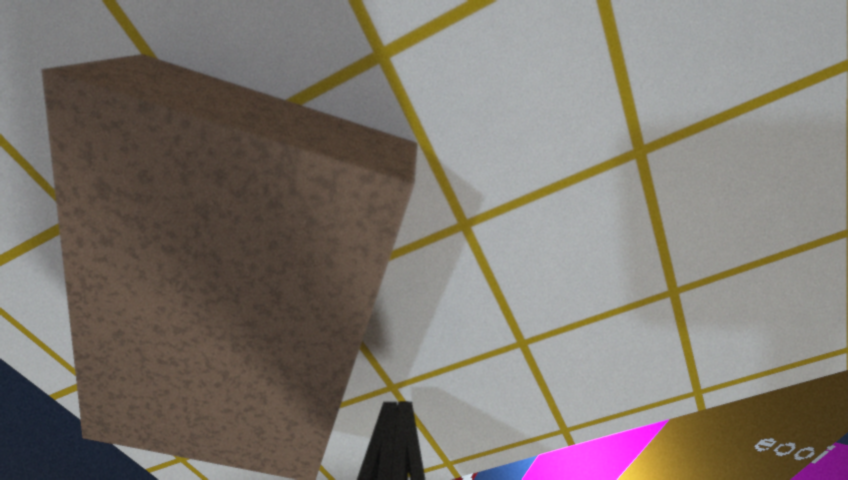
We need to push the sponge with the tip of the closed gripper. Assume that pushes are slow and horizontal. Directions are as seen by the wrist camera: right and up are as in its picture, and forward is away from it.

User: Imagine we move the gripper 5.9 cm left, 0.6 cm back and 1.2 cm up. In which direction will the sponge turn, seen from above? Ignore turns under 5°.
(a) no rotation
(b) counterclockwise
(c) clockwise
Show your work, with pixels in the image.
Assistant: The push goes from (398, 416) to (179, 381).
In the image, it goes mostly left.
The center of mass is at (240, 298).
The push's line passes below the center of mass.
Pushing left, below the center of mass, turns it clockwise.
Answer: c

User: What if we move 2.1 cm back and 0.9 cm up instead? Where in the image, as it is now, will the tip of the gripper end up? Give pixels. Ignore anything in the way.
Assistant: (393, 417)

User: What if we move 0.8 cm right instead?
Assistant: (427, 416)

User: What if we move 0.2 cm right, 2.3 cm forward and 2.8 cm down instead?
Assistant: (408, 469)
